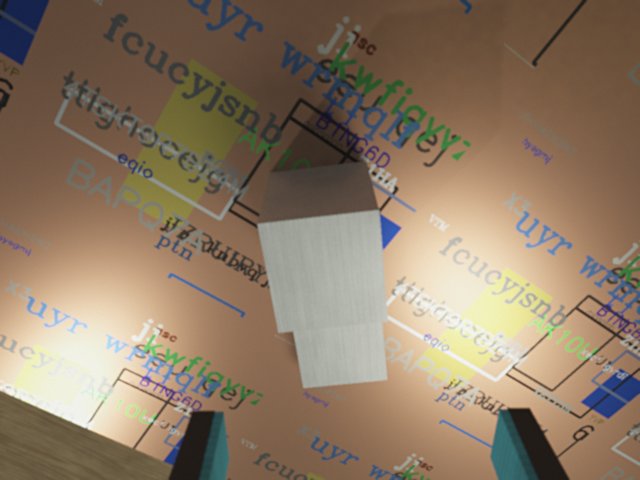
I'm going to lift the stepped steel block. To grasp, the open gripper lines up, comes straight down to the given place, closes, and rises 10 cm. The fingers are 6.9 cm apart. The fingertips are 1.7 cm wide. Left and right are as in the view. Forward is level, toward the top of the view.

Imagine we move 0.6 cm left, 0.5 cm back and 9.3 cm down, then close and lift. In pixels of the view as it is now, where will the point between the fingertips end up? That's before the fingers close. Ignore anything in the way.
[328, 271]

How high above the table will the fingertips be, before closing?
1.4 cm

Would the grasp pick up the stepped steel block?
Yes.

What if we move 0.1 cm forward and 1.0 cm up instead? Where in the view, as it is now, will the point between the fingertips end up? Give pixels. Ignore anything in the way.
[363, 462]
